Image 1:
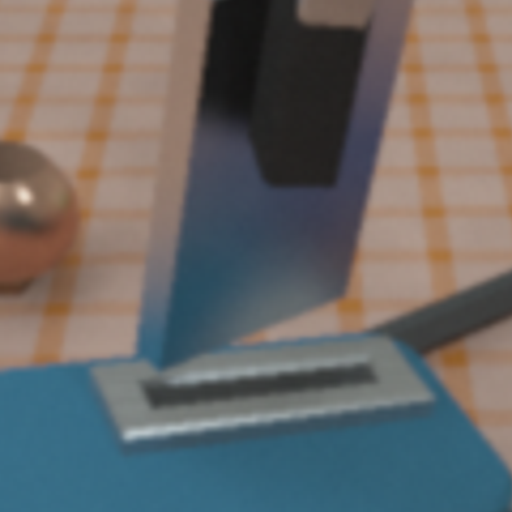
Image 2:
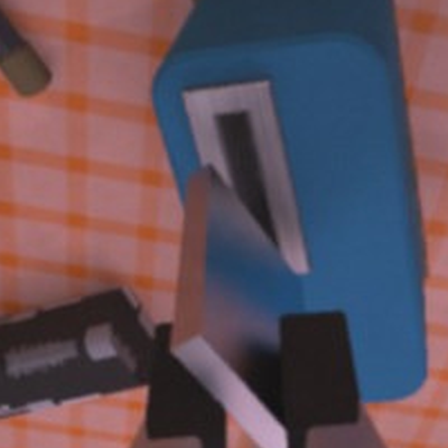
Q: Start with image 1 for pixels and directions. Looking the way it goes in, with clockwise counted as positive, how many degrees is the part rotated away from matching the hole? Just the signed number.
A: -21.4
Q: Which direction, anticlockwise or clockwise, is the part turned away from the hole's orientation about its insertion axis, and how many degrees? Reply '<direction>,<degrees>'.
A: anticlockwise,21.4
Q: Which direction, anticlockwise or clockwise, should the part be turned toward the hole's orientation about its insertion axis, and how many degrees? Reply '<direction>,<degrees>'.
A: clockwise,21.4
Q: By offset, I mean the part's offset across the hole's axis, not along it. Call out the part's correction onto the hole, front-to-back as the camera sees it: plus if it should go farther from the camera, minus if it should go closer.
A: +1 mm
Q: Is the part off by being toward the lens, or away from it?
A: Toward the lens, 1 mm.
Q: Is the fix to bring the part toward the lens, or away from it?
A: Away from the lens, 1 mm.
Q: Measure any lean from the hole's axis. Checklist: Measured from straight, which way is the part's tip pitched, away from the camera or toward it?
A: The tip is pitched 8.0° away from the camera.
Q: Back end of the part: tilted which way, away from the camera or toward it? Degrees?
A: Toward the camera, 8.0°
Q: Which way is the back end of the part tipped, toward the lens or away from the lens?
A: Toward the lens
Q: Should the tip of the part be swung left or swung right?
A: It should be swung right.
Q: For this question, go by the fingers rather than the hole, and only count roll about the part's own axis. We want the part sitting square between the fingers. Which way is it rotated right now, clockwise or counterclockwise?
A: Right now it's rotated counterclockwise, by 29.7°.
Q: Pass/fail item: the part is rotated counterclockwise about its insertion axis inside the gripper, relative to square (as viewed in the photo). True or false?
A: True
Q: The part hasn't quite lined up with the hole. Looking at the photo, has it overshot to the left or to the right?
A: It has overshot to the left.
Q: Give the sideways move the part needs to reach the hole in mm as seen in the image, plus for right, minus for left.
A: +3 mm
